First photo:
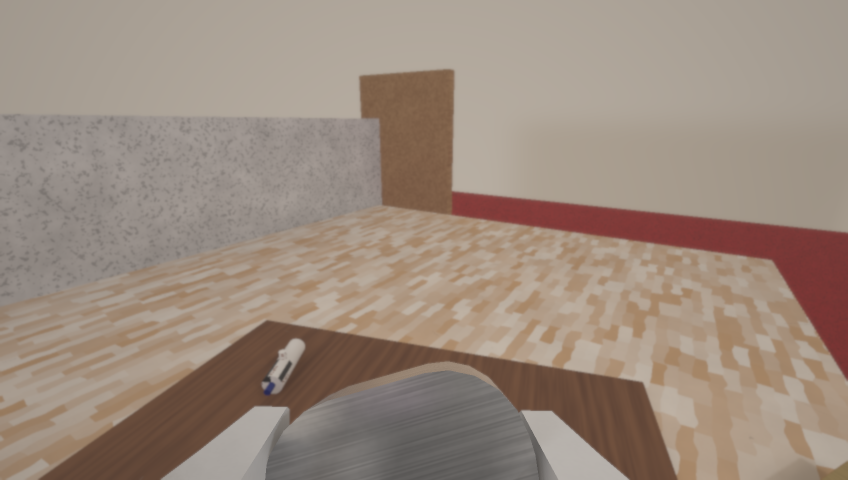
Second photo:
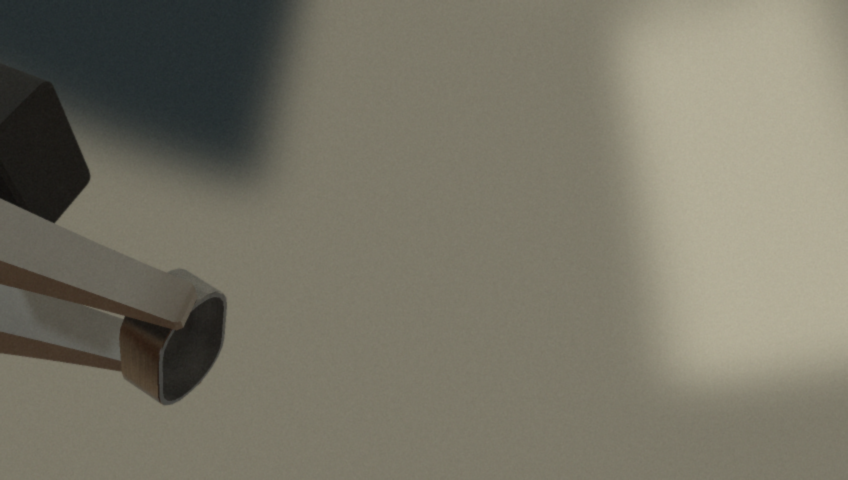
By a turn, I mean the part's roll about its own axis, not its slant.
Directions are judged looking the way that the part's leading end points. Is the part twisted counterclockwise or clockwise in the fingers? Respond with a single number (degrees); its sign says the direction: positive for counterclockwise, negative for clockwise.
17
